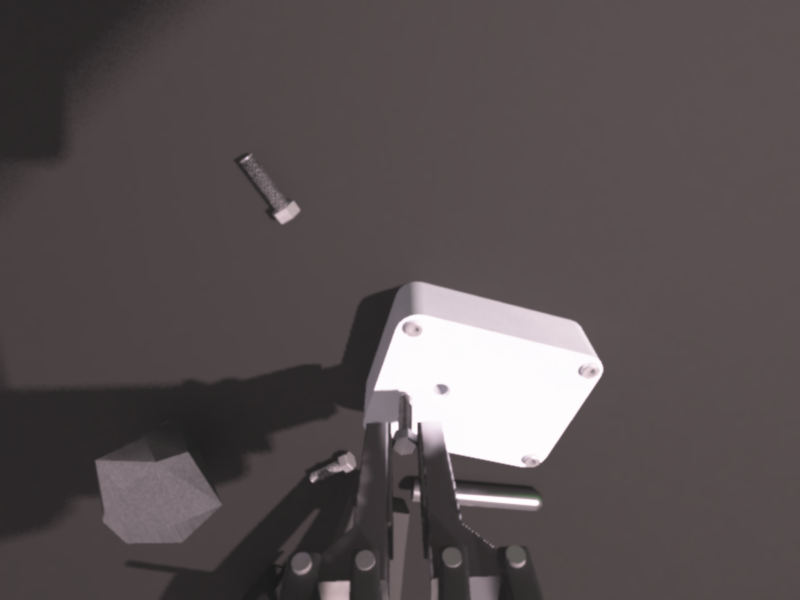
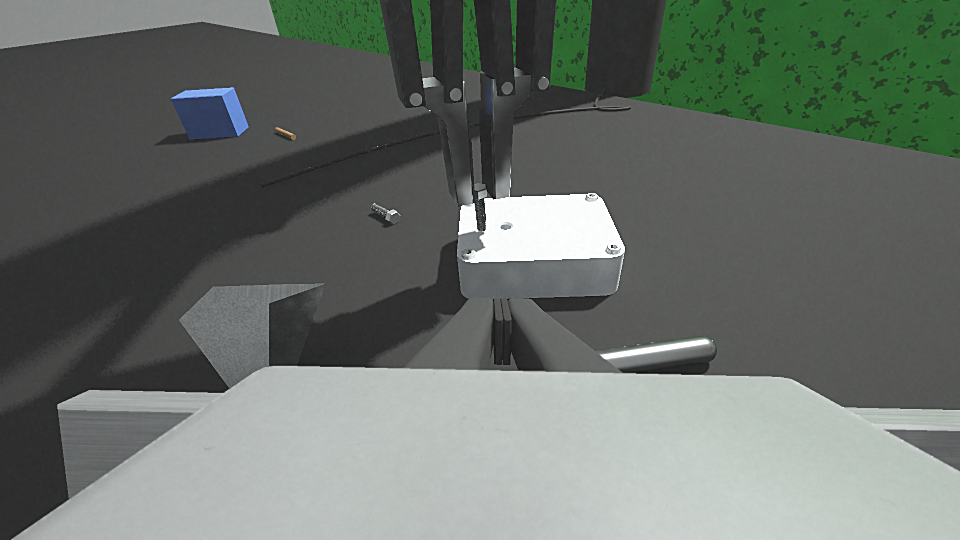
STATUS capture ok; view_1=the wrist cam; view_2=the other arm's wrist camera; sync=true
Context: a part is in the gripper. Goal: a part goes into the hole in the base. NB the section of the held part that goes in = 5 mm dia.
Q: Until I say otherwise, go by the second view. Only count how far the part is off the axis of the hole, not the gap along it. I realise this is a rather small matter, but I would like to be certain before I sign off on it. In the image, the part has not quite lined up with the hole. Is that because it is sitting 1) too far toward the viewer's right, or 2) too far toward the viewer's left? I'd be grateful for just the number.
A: 2
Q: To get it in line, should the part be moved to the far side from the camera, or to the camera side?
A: To the far side from the camera, 5.2 mm.
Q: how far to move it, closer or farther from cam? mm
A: farther, 5.2 mm
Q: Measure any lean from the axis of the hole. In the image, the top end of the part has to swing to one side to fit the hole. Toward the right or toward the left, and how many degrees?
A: Toward the right, 2.1°
